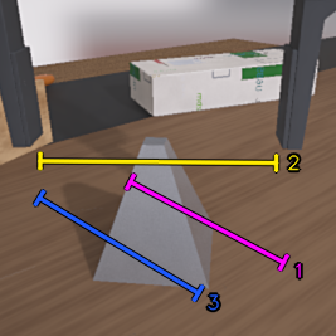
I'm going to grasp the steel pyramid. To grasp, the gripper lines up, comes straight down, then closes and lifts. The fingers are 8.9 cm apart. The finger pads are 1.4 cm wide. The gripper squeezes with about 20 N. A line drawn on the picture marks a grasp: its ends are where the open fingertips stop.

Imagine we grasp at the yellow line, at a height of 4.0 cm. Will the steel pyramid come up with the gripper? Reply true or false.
true
